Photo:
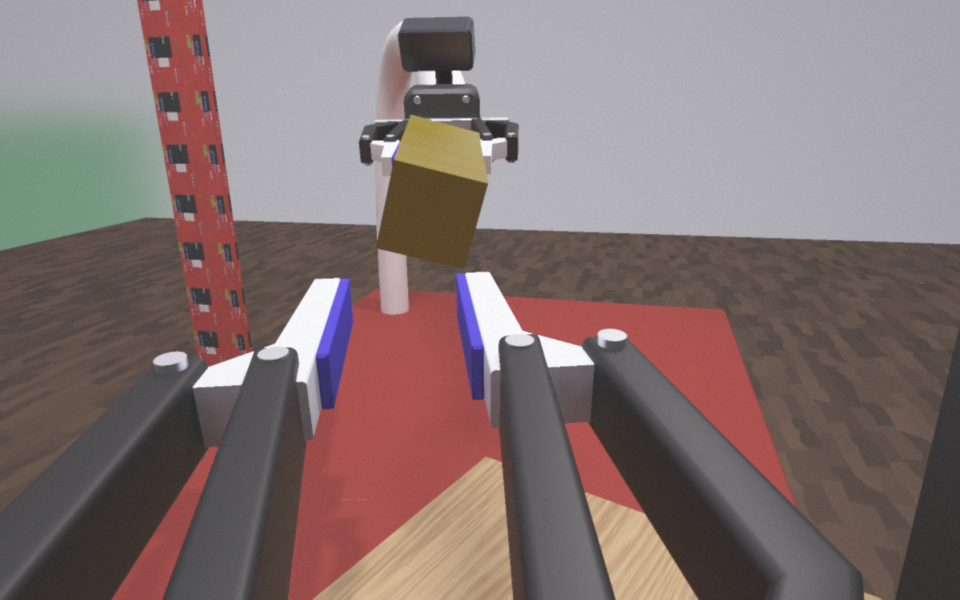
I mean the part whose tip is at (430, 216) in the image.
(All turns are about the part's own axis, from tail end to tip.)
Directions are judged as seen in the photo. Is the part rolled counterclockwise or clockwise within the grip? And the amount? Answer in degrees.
clockwise, 16°
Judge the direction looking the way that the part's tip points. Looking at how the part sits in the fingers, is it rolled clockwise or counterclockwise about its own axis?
counterclockwise
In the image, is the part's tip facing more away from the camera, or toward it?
toward
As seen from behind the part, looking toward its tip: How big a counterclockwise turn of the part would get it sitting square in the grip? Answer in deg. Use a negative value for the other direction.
-16
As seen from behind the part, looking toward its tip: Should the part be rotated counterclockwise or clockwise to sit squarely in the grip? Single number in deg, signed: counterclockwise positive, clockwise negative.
-16
